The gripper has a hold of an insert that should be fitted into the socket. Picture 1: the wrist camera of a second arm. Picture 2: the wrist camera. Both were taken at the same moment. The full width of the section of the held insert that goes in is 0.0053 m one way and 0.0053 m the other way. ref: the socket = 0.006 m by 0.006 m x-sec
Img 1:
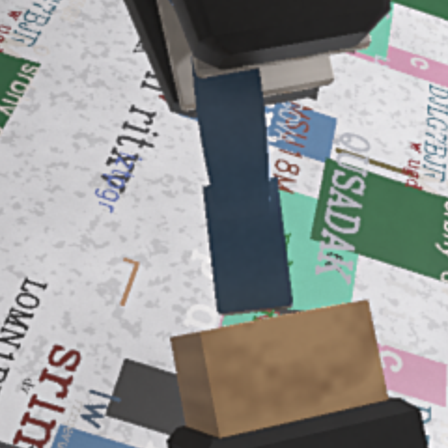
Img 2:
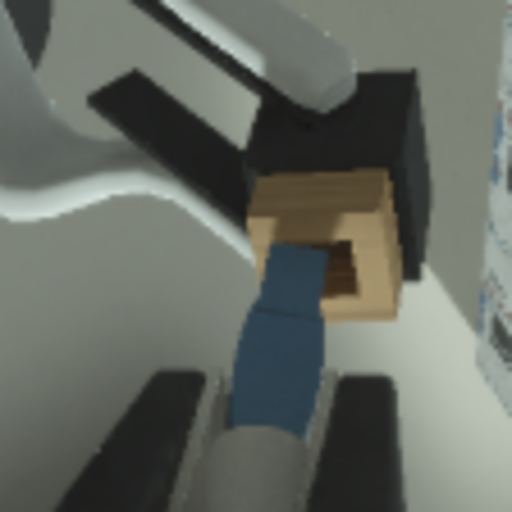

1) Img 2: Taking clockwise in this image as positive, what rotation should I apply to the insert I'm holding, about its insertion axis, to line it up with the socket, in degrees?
-17°
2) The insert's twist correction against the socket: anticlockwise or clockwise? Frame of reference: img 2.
The twist correction is anticlockwise.
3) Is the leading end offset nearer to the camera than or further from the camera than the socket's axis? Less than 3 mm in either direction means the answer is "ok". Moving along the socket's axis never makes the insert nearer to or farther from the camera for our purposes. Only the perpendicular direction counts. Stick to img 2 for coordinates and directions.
ok
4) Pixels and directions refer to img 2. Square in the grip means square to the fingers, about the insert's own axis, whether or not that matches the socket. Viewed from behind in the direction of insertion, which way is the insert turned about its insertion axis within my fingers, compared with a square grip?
Clockwise
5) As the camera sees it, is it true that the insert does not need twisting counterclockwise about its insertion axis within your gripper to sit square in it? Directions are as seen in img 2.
No
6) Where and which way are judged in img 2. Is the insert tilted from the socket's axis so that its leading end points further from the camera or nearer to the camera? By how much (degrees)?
4° nearer
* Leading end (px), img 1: (256, 311)
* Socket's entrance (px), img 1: (262, 319)
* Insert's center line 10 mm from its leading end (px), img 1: (240, 173)
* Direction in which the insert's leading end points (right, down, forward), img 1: [0.12, 0.99, -0.12]
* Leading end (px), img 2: (295, 267)
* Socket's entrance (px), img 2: (322, 270)
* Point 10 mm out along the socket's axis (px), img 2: (308, 338)
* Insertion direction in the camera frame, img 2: [0.00, -0.57, 0.82]
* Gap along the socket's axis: 0.7 mm
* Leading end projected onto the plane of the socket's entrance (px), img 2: (296, 262)
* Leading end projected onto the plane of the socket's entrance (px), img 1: (258, 320)
